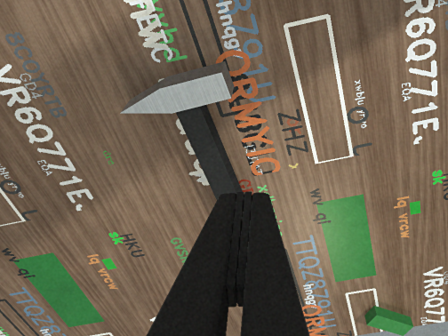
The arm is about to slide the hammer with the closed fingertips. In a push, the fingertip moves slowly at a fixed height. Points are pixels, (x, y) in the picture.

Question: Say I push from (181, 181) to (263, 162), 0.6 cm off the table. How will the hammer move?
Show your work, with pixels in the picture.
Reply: In the picture, it goes mostly right.
The center of mass is at (191, 102).
The push's line passes below the center of mass.
Pushing right, below the center of mass, turns it counterclockwise.
Answer: It slides, and turns counterclockwise by about 35° (seen from above).
